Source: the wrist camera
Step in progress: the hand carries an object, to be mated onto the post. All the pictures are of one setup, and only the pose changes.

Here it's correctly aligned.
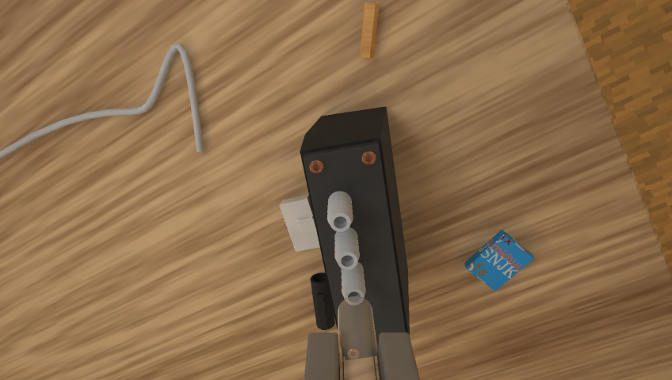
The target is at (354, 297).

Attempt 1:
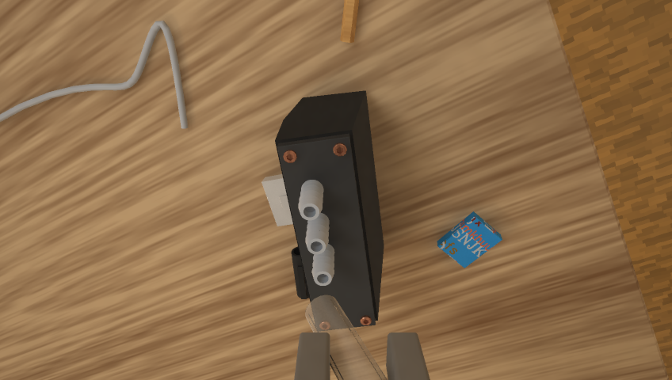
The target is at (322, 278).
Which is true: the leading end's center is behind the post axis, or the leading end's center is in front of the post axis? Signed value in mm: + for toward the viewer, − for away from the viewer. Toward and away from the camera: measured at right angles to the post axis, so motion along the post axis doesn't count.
+5.5

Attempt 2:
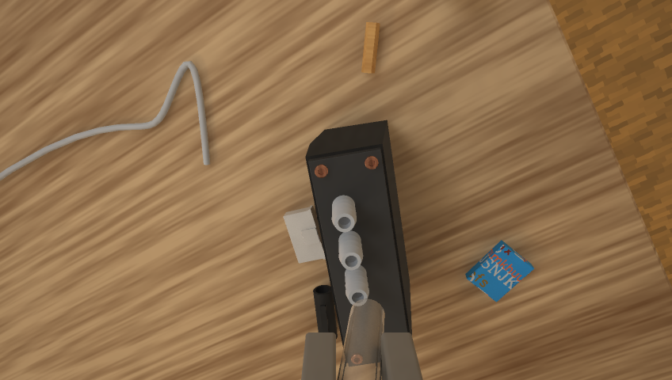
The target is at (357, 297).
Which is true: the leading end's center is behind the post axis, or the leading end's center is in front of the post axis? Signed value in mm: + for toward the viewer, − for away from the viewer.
+0.3

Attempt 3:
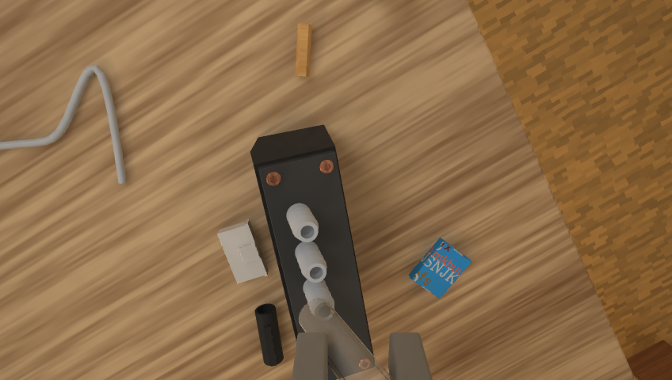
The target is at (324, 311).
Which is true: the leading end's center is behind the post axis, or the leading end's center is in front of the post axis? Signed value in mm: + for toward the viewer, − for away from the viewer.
+2.5

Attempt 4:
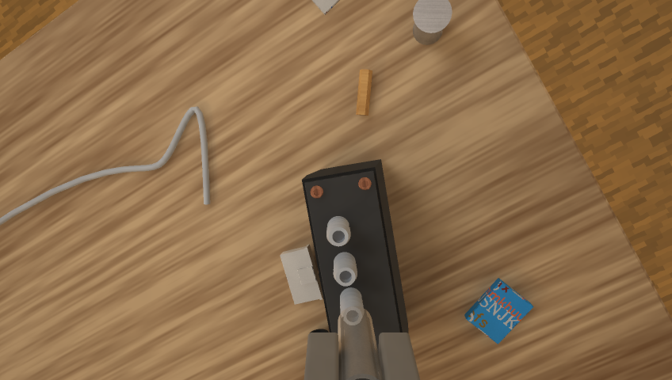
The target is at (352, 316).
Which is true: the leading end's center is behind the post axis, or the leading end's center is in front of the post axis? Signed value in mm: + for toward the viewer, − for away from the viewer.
+1.7

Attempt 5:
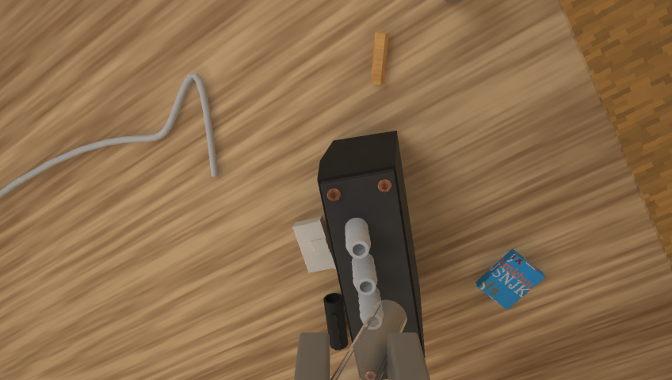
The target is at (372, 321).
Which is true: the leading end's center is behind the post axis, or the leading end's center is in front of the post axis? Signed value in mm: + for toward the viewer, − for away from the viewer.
+11.4

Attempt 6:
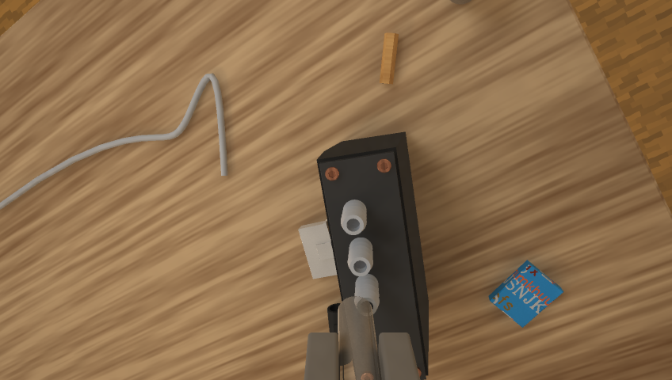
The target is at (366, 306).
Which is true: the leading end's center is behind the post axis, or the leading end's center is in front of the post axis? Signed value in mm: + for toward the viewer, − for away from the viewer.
-0.3

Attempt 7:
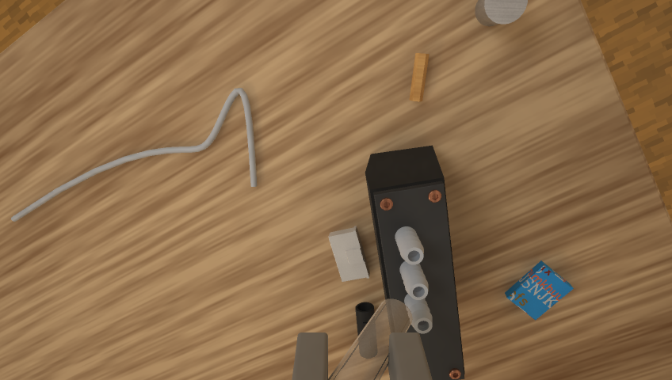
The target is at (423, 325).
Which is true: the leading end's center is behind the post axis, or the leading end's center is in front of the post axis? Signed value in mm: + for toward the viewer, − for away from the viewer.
+25.1
